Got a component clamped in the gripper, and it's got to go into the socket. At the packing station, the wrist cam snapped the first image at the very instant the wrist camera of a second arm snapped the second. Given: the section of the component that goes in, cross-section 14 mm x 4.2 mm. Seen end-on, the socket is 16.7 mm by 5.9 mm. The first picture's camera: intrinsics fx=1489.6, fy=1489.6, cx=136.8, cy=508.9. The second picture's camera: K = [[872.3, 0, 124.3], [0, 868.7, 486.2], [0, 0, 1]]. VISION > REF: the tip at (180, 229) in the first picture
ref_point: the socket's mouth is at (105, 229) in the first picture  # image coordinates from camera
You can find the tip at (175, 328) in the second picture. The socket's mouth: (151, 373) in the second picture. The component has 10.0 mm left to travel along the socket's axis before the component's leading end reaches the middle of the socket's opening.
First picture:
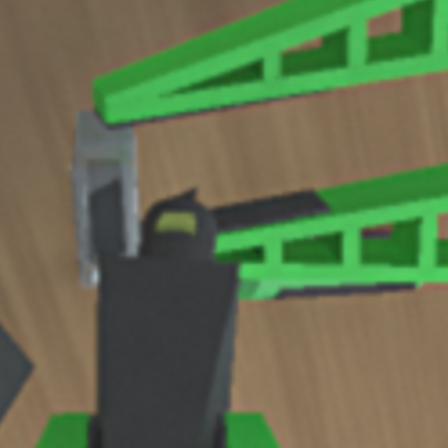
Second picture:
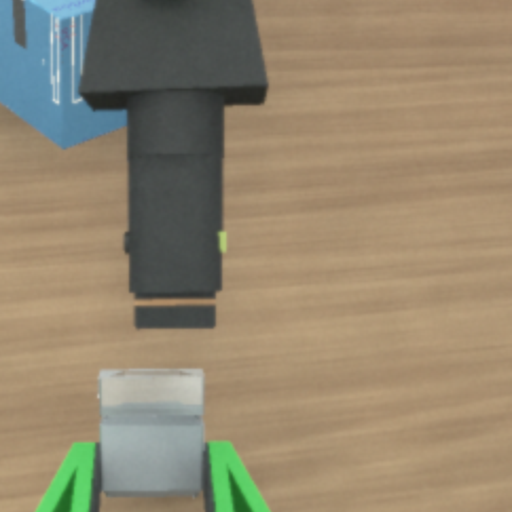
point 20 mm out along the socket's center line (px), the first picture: (102, 293)
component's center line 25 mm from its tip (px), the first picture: (170, 317)
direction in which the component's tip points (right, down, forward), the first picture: [0.07, -0.60, 0.79]
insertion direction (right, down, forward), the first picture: [0.01, -0.60, 0.80]
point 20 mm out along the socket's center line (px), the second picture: (150, 265)
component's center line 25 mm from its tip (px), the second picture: (175, 176)
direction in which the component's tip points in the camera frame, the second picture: [0.02, 0.97, 0.24]
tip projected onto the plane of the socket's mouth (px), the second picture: (175, 384)
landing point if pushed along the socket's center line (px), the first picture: (179, 198)

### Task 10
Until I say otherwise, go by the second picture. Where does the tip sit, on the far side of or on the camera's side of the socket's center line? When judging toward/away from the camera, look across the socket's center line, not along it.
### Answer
camera's side

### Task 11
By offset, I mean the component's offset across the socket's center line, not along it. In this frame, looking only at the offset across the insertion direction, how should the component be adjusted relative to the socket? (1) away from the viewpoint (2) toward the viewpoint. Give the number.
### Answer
1

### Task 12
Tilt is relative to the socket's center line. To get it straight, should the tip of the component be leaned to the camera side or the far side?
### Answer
Lean it 4° to the far side.

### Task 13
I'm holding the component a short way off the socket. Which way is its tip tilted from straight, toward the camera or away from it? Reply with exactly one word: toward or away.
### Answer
toward

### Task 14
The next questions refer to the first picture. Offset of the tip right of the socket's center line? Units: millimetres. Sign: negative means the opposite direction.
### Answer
10.8

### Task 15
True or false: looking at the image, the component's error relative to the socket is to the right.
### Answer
True
